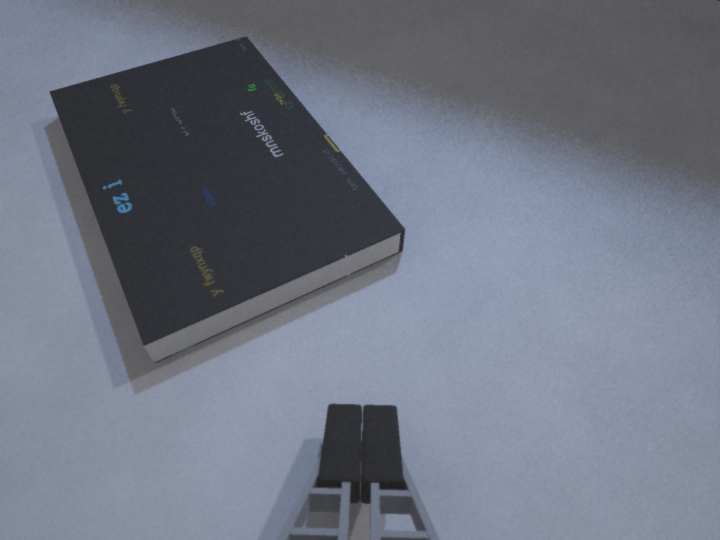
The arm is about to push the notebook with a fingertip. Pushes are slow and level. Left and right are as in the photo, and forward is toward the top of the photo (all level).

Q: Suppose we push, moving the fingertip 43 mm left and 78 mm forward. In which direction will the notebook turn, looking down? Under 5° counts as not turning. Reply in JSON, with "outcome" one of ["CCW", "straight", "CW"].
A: {"outcome": "straight"}
